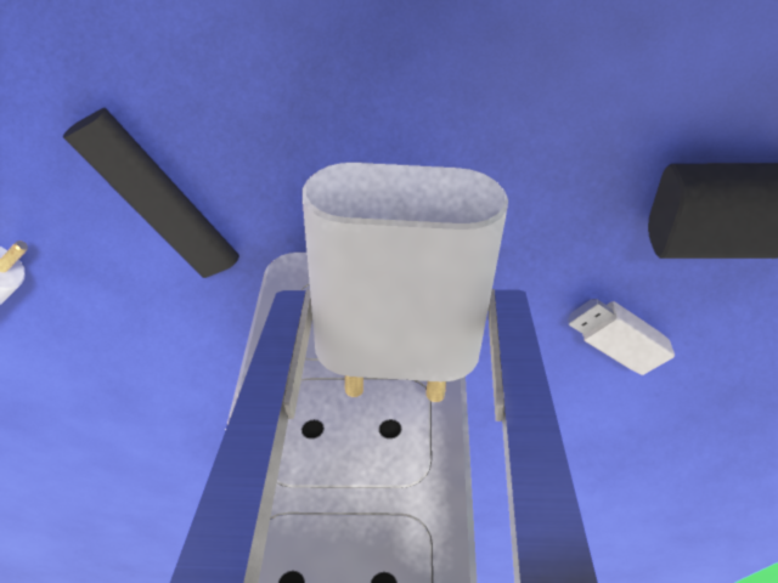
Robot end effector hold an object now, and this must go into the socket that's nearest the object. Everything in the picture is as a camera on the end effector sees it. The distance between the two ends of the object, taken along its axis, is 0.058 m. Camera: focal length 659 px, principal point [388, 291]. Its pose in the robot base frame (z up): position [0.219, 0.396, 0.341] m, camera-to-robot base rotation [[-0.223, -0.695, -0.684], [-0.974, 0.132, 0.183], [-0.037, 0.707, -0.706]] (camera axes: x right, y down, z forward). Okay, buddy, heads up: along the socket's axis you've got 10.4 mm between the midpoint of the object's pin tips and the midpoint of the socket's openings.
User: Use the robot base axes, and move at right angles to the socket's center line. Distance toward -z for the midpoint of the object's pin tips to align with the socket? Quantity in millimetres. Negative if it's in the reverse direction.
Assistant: -3.0
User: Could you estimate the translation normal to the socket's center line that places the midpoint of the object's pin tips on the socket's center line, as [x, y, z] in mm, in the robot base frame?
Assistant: [1.8, 10.9, 3.0]
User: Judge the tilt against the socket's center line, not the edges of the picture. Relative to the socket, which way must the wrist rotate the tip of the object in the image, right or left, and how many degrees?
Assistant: Right, 5 degrees
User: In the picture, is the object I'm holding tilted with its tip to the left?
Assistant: Yes
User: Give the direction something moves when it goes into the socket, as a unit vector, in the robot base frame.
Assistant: [-0.99, 0.16, 0.00]
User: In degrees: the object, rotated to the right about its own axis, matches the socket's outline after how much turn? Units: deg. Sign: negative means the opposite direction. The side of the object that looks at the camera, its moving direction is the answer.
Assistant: 1
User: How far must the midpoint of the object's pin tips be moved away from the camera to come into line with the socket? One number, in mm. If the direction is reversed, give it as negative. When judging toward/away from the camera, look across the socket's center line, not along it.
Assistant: -1.1
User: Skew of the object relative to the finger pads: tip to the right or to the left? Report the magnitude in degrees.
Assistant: 5 degrees left
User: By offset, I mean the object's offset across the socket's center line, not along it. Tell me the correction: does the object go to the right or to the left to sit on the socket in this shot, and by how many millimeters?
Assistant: To the left, 11.4 millimeters
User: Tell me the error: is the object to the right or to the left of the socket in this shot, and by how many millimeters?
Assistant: To the right, 11.4 millimeters
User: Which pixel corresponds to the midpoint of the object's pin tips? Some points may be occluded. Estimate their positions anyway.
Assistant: [394, 393]
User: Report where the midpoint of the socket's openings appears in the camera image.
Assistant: [351, 429]
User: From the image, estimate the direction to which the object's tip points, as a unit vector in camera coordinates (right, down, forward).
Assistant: [-0.03, 0.71, 0.71]
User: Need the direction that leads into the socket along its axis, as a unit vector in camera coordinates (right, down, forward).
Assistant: [0.06, 0.71, 0.70]
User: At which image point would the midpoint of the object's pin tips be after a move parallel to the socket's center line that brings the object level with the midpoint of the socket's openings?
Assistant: [396, 418]
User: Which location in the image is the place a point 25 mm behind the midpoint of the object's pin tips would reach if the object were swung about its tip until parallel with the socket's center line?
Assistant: [388, 321]
